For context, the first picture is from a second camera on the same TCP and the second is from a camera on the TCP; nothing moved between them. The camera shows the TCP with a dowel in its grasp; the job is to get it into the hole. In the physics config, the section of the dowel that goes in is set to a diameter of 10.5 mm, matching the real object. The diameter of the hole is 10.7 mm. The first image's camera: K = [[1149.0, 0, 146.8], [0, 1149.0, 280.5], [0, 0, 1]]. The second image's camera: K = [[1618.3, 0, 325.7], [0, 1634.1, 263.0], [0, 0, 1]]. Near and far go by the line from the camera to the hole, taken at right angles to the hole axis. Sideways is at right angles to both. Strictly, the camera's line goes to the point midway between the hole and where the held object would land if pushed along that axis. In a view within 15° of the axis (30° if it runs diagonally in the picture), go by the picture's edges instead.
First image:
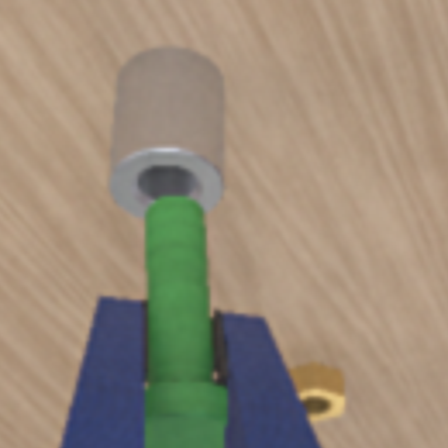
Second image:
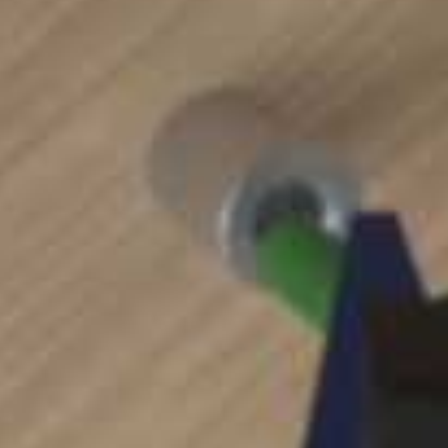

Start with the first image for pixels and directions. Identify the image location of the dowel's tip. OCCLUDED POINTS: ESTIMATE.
[175, 215]
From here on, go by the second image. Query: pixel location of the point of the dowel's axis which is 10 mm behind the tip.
[327, 282]
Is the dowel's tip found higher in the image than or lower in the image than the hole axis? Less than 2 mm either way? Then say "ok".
lower
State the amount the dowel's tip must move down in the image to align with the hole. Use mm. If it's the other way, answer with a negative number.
-3.3
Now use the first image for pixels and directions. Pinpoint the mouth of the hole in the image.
[166, 188]
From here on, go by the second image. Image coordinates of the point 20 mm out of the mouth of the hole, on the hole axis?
[368, 280]
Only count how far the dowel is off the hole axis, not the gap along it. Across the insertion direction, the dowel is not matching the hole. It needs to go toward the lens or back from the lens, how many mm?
Back from the lens, 4.7 mm.
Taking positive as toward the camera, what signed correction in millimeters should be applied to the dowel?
-4.7 mm
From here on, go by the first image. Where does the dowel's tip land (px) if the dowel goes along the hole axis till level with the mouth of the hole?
[176, 169]
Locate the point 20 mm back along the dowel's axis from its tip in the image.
[178, 309]
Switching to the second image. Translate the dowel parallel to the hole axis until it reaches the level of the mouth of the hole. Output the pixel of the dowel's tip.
[256, 224]
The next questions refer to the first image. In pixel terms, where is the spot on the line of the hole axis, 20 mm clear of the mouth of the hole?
[163, 277]
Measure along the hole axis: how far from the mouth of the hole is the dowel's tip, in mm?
10.6 mm
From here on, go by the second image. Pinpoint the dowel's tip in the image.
[293, 254]
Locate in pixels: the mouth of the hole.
[294, 222]
